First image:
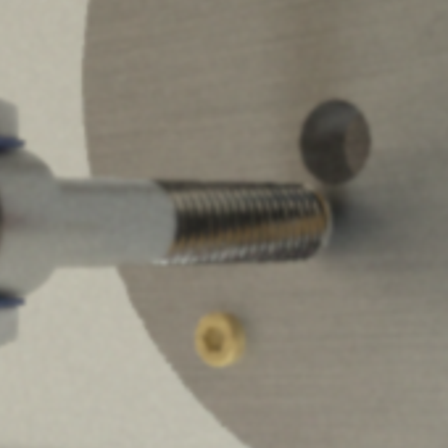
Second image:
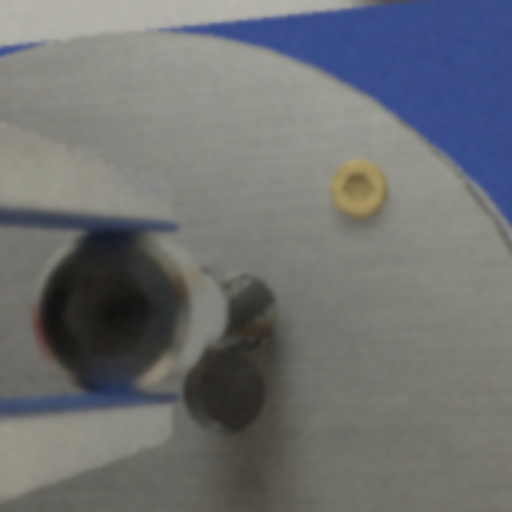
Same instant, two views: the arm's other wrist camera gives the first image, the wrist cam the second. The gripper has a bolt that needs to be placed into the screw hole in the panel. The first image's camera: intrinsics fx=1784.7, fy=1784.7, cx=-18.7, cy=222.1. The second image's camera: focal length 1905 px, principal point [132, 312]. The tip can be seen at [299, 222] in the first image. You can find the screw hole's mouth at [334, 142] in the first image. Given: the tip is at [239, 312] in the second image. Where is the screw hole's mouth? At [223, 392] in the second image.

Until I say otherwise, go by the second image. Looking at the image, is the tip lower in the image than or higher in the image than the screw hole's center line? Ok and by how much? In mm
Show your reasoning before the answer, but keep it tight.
Tip at [239, 312], screw hole at [223, 392]
Gap along the axis ≈ 2.7 mm
Pushed straight in, it lands at [244, 312]
Its miss has a component of 79.6 px toward the top of the picture
Scale that way ≈ 10.03 px/mm
Offset = 79.6 / 10.03 = 7.9 mm
So: 7.9 mm higher

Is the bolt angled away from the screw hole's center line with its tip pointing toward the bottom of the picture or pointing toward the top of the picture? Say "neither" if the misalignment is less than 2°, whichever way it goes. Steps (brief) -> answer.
Tip at [239, 312]
30 mm back along its center line: [166, 312]
If it were straight, that would be at [166, 312]
The difference has a component of 0.0 px toward the top of the picture
At about 12.05 px/mm, that's 0.0 / 12.05 = 0.0 mm
Its rear end leans asin(0.0 / 30) = 0° that way
So: neither

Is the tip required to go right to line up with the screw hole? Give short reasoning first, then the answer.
Tip at [239, 312], screw hole at [223, 392]
Gap along the axis ≈ 2.7 mm
Pushed straight in, it lands at [244, 312]
Its miss has a component of 21.1 px right
Scale that way ≈ 9.78 px/mm
Offset = 21.1 / 9.78 = 2.2 mm
So: no

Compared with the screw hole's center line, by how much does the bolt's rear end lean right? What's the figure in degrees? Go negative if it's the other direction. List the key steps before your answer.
Tip at [239, 312]
30 mm back along its center line: [166, 312]
If it were straight, that would be at [166, 312]
The difference has a component of 0.0 px left
At about 11.63 px/mm, that's 0.0 / 11.63 = 0.0 mm
Its rear end leans asin(0.0 / 30) = 0° that way
So: 0
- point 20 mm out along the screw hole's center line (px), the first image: [206, 135]
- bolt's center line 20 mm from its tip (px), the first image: [168, 222]
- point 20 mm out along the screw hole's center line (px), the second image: [176, 400]
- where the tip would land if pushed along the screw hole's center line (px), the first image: [316, 222]

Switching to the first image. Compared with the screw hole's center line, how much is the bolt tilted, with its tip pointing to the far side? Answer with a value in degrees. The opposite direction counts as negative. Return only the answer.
0
